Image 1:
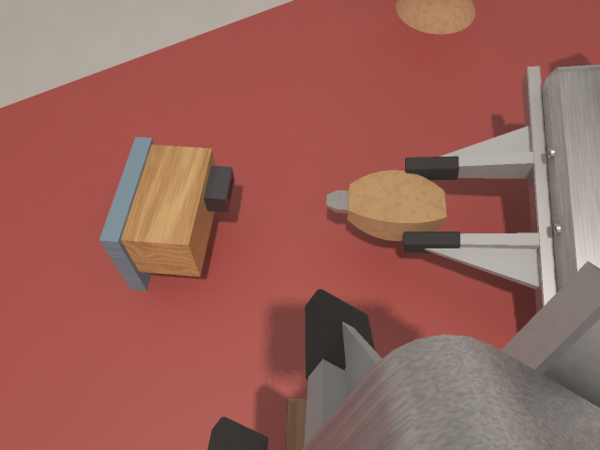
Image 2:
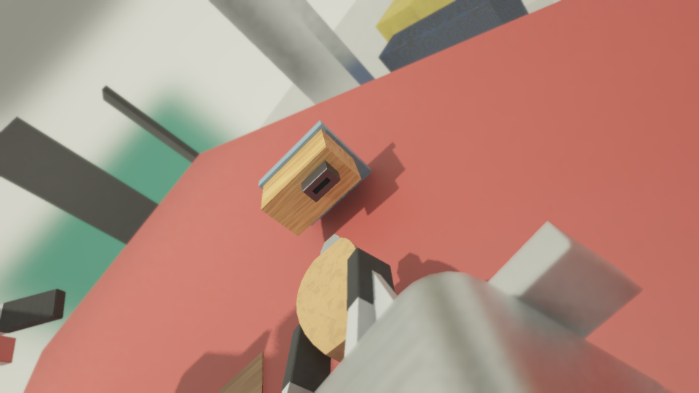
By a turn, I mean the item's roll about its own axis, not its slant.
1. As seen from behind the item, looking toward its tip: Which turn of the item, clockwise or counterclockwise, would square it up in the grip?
counterclockwise
